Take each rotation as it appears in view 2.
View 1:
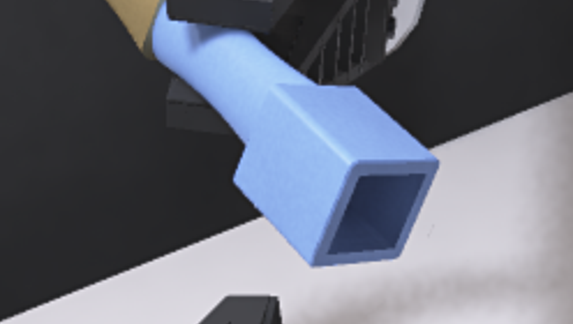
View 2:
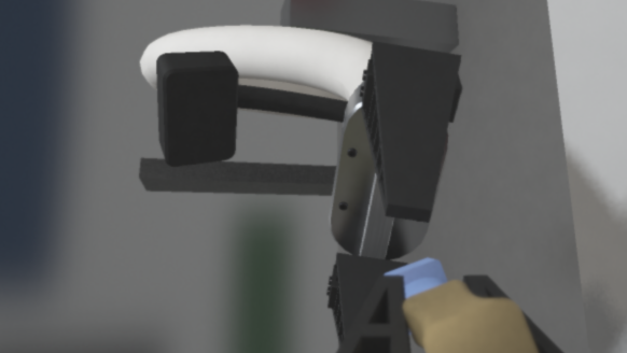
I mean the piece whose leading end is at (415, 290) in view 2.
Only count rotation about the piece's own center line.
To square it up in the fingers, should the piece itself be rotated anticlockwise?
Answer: No
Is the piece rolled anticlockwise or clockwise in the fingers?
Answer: Anticlockwise
